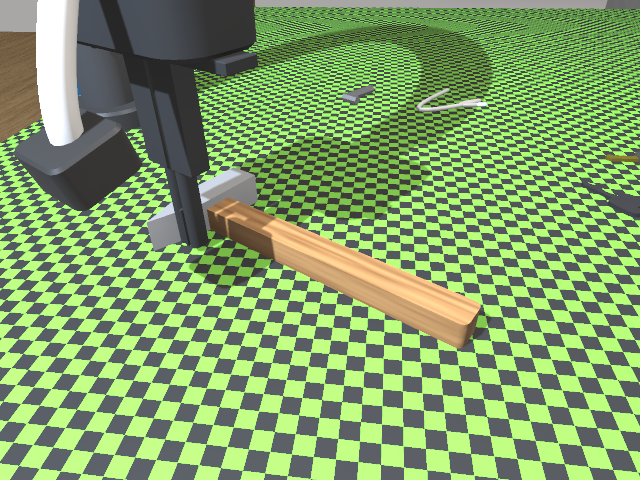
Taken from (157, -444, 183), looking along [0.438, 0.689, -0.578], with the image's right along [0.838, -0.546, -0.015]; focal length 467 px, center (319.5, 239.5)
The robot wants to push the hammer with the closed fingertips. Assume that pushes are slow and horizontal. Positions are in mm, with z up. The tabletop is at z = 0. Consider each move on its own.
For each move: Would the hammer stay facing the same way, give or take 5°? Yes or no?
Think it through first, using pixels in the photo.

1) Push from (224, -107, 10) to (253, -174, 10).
Center of mass: (223, 209)
Path: (157, 185) to (227, 212)
Looking along the push, its line passes 1 mm right of the center of mass.
That leaves almost no lever to turn it.
Answer: Yes

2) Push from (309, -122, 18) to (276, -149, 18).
Center of mass: (223, 209)
Path: (263, 156) to (241, 180)
The line of the push goes through the center of mass.
That leaves almost no lever to turn it.
Answer: Yes

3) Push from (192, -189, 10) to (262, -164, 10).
Center of mass: (223, 209)
Path: (148, 252) to (233, 203)
Looking along the push, its line passes 1 mm left of the center of mass.
That leaves almost no lever to turn it.
Answer: Yes
